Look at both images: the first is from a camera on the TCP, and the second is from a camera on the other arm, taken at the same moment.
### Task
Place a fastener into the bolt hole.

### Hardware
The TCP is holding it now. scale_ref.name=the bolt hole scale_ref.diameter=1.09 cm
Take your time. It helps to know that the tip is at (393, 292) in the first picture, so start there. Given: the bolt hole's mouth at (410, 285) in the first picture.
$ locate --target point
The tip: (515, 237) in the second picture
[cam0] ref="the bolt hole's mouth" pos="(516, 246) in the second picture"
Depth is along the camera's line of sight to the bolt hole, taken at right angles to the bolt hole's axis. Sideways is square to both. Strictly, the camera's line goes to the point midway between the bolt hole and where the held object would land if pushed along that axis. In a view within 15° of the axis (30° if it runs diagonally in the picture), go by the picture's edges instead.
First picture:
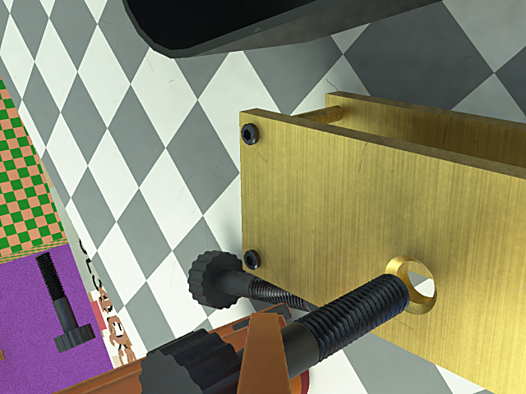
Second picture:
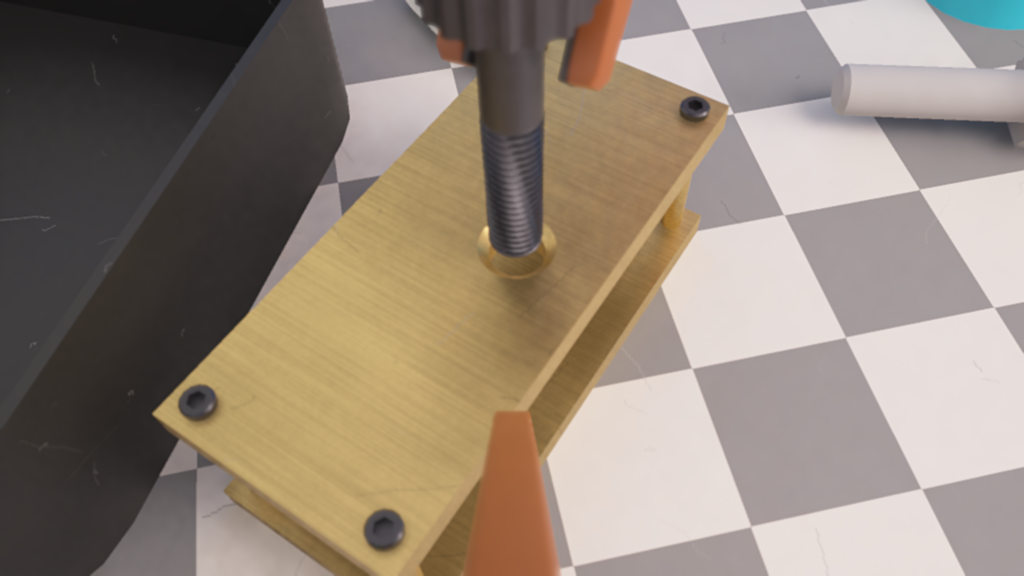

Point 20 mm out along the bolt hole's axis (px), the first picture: (356, 315)
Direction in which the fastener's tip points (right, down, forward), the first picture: [0.73, -0.25, 0.64]
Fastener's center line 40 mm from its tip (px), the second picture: (510, 66)
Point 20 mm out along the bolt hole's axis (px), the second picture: (514, 174)
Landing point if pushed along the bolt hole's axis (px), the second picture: (516, 252)
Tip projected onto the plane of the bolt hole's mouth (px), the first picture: (405, 285)

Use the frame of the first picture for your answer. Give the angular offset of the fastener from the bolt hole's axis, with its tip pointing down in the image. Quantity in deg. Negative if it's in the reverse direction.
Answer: 0

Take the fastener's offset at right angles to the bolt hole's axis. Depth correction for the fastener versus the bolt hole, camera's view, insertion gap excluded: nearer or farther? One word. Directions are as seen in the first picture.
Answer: nearer
